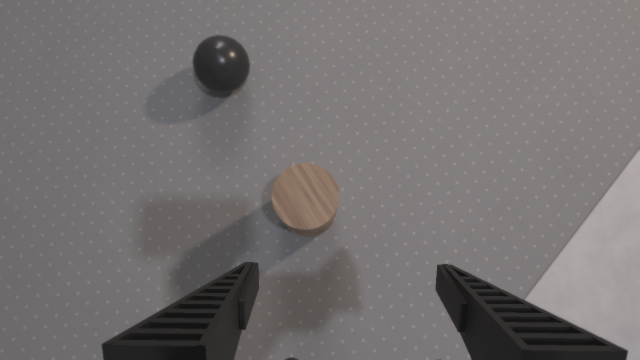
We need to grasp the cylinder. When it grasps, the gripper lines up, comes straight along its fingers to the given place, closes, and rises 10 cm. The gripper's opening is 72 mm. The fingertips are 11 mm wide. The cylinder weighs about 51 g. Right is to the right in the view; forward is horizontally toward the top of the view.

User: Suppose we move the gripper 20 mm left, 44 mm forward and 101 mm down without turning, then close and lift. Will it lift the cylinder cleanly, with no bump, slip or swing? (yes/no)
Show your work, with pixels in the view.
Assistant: Open fingertips: [252, 205] and [361, 206]
Their height above the table: 45 mm
Way in: clear.
The fingers overlap it by 19 mm from their tips.
Width at the pads: 42 mm
Once gripped, the pads press on it head-on.
Weight: about 51 g
Center of mass: [307, 203]
The pads can hold that.
Answer: yes

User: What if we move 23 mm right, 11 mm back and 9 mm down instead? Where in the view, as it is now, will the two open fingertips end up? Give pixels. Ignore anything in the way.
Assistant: [316, 300] and [487, 302]

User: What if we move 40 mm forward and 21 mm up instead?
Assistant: [254, 166] and [444, 168]

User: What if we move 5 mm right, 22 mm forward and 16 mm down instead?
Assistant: [277, 224] and [435, 226]
